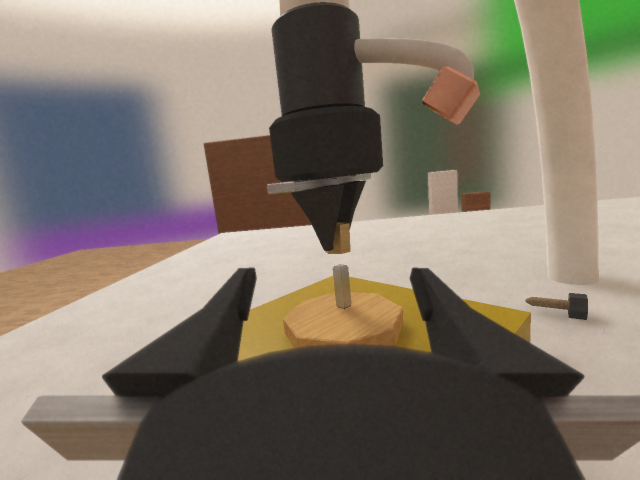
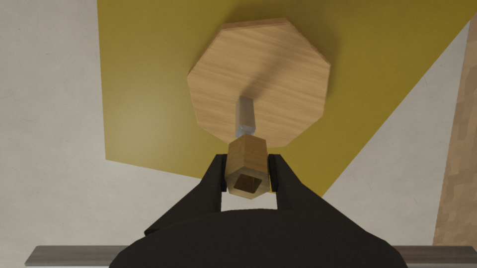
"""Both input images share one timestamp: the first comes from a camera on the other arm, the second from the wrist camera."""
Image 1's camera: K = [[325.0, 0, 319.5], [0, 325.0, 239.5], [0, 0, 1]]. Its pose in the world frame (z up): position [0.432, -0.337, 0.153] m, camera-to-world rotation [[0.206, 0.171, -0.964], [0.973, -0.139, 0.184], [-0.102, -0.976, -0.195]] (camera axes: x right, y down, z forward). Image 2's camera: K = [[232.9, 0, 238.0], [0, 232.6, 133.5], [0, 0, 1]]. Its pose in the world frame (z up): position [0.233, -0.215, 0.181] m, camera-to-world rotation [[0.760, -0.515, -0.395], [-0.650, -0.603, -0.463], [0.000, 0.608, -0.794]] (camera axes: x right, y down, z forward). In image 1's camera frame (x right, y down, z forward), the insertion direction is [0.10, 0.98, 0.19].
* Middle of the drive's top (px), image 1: x=340, y=265
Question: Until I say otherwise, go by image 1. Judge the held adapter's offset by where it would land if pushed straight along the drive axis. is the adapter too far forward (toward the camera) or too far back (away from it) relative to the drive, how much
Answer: too far forward, 1.1 mm
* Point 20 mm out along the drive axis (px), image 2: x=246, y=160
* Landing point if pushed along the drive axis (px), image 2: x=248, y=135
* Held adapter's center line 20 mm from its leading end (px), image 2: x=247, y=179
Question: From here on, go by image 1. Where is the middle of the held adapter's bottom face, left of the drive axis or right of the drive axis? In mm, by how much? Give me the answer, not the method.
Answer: Left, 1.0 mm
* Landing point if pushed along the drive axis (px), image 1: x=339, y=265
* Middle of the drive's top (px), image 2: x=245, y=134
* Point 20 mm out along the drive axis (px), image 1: x=337, y=241
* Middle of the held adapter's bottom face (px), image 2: x=248, y=149
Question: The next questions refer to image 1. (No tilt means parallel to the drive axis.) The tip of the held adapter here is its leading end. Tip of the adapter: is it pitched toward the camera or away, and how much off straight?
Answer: Toward, 2°
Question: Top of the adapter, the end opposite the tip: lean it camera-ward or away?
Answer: Camera-ward
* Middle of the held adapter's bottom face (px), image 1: x=337, y=251
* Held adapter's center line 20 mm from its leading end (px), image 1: x=336, y=227
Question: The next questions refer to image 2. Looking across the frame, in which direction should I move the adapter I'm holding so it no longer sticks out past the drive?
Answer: To the left.
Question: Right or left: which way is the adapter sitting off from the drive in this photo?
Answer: right
